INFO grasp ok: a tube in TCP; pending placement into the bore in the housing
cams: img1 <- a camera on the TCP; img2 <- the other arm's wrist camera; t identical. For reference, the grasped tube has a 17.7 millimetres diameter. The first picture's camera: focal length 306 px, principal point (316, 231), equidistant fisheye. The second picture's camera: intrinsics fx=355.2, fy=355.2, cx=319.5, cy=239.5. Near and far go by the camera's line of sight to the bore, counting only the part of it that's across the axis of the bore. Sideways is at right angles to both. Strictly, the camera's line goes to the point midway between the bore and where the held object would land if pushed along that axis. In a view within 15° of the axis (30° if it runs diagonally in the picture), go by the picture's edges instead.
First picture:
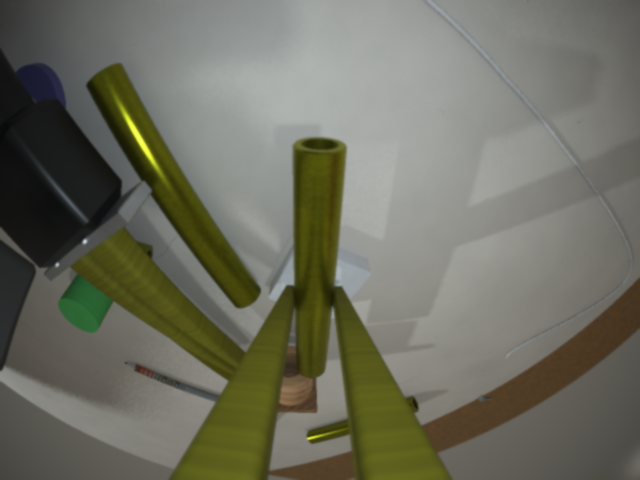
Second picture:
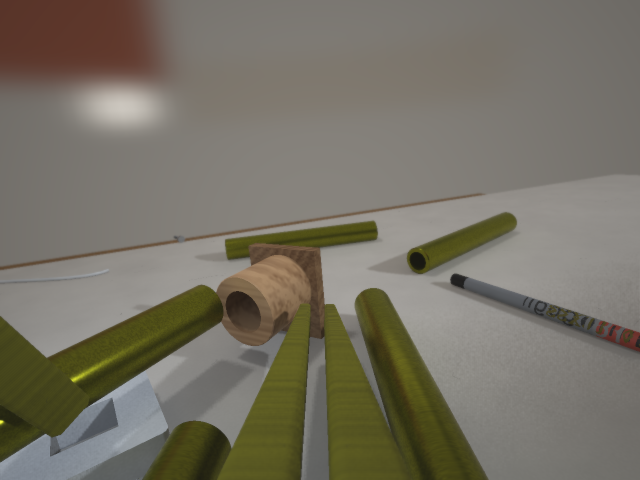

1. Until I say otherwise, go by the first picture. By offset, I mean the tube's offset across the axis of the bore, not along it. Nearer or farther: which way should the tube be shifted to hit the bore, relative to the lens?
Farther
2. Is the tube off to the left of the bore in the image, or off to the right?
It's off to the right.
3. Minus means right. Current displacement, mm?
-13.6 mm
